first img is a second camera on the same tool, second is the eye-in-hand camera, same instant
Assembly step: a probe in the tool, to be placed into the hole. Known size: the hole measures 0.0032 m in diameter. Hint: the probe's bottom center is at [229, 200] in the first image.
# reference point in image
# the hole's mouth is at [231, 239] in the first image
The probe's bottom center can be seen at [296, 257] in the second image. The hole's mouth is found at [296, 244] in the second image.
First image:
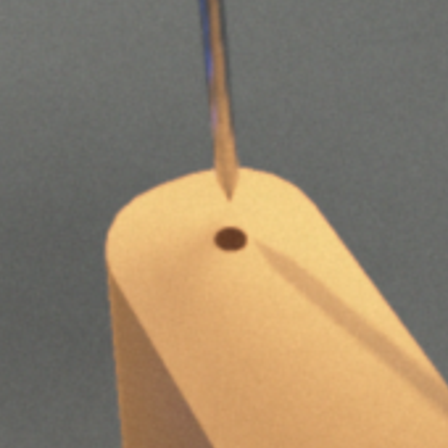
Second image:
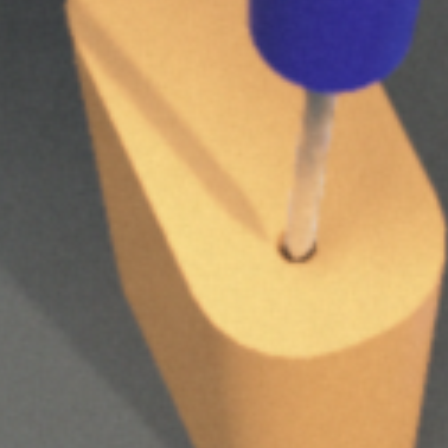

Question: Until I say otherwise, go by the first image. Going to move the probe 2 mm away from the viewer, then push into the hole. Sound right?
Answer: No. That move goes the wrong way. Swing the probe's top 3.2° to the right, pivoting on its bottom. Move the probe 2 mm toward the viewer. Then slide it straight in.
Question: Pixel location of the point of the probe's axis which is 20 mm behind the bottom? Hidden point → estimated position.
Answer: [214, 39]
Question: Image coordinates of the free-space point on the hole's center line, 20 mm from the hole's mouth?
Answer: [229, 79]
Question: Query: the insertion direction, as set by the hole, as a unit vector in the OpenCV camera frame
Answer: [0.04, 0.72, 0.69]
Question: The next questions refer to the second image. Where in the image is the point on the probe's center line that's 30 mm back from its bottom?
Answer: [323, 67]
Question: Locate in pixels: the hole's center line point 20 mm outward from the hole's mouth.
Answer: [296, 129]
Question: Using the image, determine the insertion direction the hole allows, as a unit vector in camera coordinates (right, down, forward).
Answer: [-0.04, 0.27, 0.96]
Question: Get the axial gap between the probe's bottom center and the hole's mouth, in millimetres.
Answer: 3 mm
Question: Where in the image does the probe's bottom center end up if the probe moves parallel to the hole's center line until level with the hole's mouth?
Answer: [296, 271]
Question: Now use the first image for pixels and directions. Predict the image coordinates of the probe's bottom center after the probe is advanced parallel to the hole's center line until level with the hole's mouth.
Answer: [229, 221]
